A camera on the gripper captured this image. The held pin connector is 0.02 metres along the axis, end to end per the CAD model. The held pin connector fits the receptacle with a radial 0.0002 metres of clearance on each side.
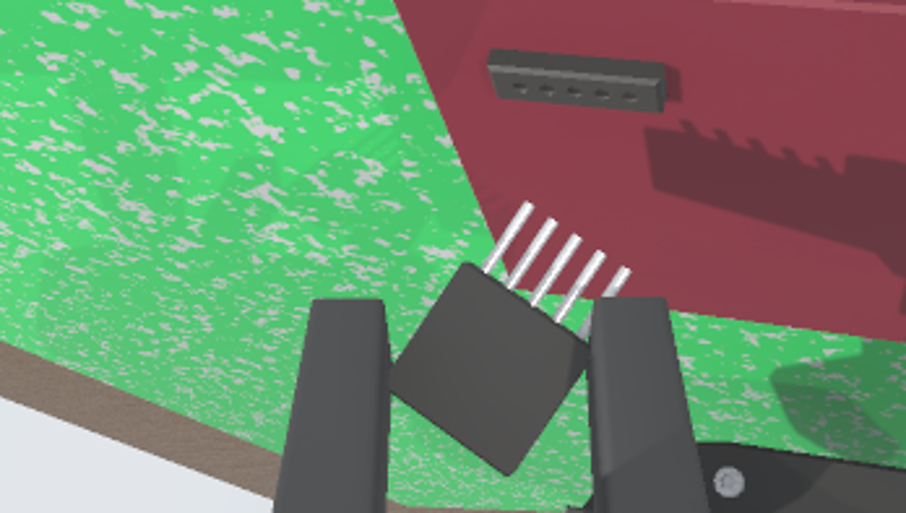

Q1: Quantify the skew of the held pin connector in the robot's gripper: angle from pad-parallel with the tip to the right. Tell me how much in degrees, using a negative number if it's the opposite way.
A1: 34
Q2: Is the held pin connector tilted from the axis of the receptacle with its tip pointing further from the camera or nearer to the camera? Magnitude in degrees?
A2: nearer, 23 degrees
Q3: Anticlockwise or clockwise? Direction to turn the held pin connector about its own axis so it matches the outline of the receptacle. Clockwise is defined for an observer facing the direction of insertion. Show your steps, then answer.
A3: Across its tip, its midline runs from (525, 201) to (631, 272)
Matched to the receptacle, that would run from (527, 202) to (630, 270)
So it's rolled about 9° clockwise
So: anticlockwise
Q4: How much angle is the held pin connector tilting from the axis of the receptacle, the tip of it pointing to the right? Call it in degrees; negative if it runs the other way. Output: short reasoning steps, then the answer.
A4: Tip at (578, 236)
20 mm back along its center line: (449, 425)
If it were straight, that would be at (531, 458)
The difference has a component of 89.4 px to the left
At about 11.92 px/mm, that's 89.4 / 11.92 = 7.5 mm
Its back end leans asin(7.5 / 20) = 22° that way, so its tip points to the right
So: 22
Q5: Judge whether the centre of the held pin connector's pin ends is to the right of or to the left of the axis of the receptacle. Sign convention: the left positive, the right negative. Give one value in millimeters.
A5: -3.0
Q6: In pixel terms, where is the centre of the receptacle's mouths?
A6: (574, 92)
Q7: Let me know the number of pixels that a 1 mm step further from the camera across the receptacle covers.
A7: 5.5
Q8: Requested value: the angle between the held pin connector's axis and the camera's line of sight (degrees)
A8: 89 degrees
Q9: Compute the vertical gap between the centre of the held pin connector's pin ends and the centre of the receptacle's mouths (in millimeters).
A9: 13.7 mm
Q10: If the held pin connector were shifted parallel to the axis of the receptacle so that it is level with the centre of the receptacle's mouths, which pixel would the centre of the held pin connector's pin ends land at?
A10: (606, 101)
